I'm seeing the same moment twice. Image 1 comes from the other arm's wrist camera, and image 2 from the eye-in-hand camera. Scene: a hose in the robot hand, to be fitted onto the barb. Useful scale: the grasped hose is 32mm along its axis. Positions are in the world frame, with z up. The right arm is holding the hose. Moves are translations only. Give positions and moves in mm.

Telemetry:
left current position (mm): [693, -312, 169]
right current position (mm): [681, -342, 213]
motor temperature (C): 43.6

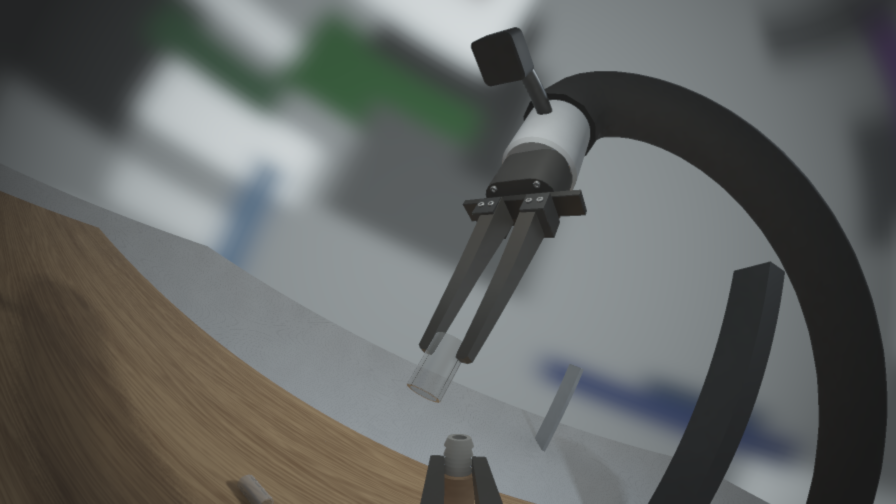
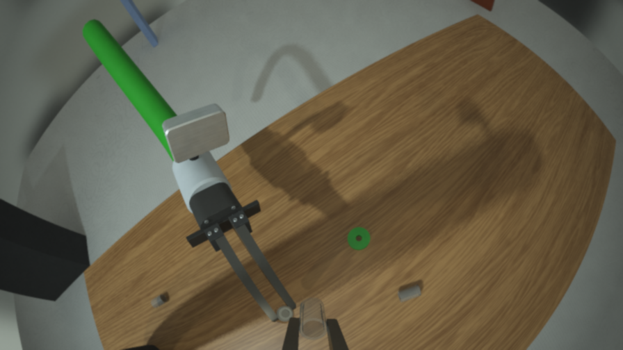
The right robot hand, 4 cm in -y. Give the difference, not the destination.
[0, -40, 0]
